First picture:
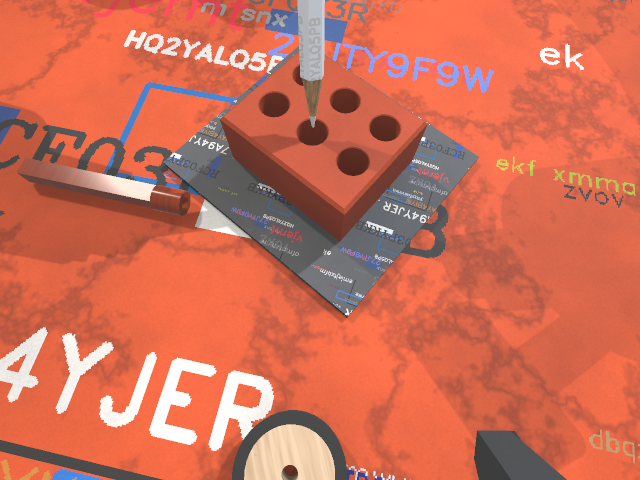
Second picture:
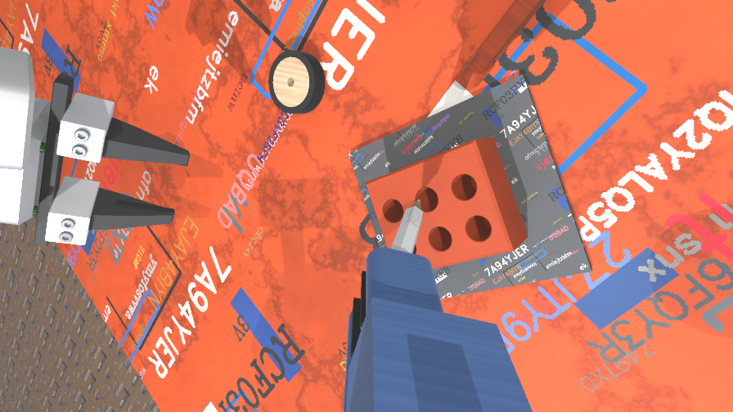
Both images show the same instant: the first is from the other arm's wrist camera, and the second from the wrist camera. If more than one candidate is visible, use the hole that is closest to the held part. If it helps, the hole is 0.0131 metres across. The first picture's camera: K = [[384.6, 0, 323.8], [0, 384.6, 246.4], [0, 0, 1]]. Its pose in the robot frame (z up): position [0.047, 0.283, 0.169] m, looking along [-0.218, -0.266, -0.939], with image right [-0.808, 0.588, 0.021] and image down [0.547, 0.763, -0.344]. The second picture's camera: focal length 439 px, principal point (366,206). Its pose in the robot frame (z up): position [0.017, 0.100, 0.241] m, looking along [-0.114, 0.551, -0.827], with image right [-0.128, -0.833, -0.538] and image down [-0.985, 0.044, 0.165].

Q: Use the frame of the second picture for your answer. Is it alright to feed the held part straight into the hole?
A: Not yet. Swing the held part's rear end 16° toward the top of the picture and 15° to the far side, pivoting on its leading end. Then guide it straight in.
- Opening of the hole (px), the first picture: (312,131)
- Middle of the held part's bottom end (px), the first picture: (313,126)
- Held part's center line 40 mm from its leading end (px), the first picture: (311,16)
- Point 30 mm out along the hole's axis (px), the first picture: (311,77)
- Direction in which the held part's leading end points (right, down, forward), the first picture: [-0.01, 0.67, 0.75]
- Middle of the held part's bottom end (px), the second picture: (418,200)
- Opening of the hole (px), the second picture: (426,199)
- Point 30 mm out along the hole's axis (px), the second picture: (398,209)
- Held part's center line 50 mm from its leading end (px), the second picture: (405,240)
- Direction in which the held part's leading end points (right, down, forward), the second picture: [0.22, -0.35, 0.91]
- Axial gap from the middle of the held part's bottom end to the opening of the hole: 5.4 mm
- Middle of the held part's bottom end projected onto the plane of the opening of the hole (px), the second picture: (423,198)
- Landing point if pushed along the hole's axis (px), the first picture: (313,135)

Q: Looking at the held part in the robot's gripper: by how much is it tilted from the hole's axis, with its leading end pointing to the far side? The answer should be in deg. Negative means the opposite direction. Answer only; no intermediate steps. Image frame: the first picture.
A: -22

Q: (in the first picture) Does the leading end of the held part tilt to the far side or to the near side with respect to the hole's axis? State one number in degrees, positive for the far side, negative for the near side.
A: -22
